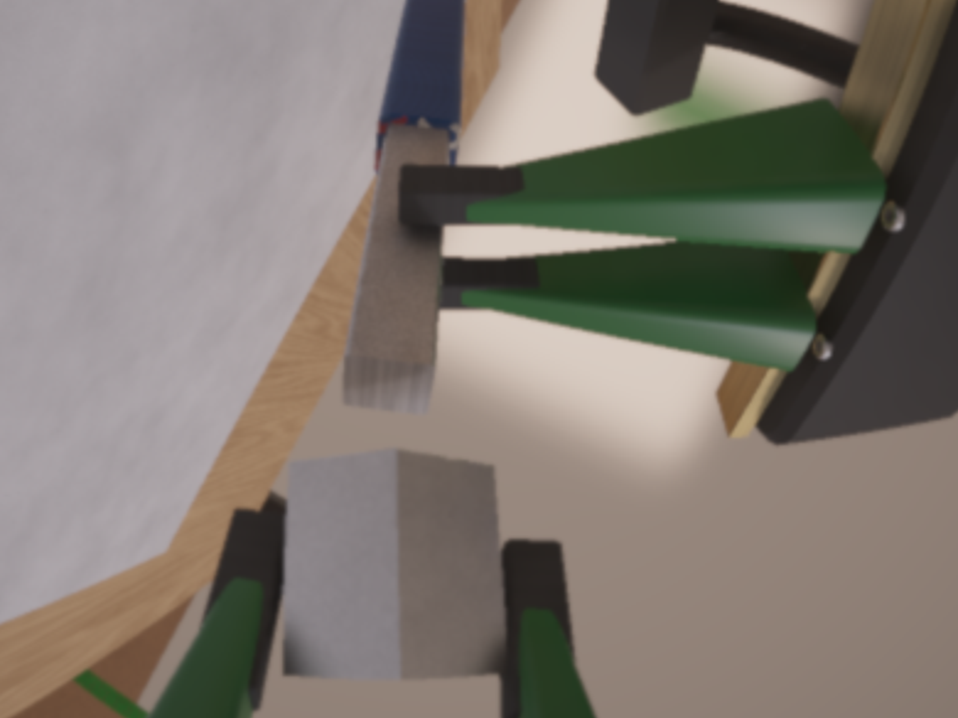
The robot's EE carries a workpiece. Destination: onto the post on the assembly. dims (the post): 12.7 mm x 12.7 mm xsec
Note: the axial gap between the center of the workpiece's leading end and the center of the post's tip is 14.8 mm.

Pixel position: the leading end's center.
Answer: (389, 478)

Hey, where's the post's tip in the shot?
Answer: (387, 386)

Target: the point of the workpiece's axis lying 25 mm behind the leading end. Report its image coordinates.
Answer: (392, 669)

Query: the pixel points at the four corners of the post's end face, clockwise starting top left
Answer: (343, 354), (436, 365), (427, 415), (342, 405)

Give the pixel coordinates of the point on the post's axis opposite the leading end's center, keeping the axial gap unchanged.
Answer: (376, 477)

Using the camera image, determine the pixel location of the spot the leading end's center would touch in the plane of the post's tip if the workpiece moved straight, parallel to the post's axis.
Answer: (399, 387)

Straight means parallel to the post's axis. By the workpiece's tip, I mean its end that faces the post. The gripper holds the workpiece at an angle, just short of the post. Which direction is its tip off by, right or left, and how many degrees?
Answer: Left, 6 degrees

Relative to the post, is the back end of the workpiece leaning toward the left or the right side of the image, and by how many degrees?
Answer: Toward the right side, 6 degrees

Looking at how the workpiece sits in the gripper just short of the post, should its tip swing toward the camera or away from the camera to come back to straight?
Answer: Its tip should swing 13° away from the camera.
